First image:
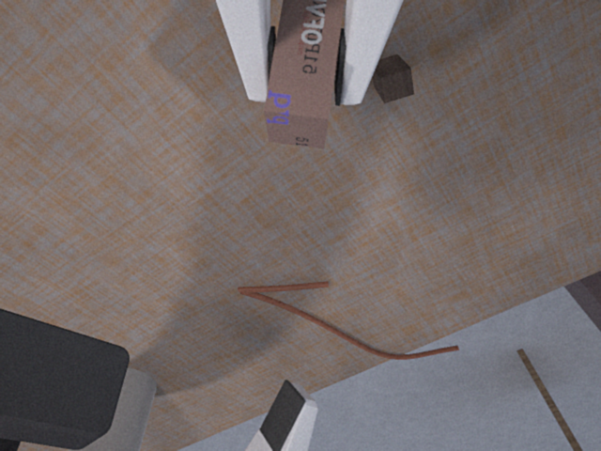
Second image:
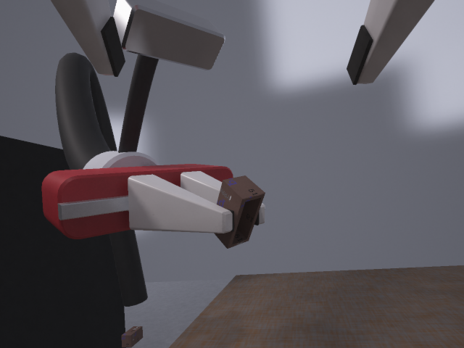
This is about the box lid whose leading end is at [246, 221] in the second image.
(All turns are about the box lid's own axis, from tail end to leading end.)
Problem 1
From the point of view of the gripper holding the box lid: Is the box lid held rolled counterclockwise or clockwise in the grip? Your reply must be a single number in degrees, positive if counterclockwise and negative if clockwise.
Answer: -6
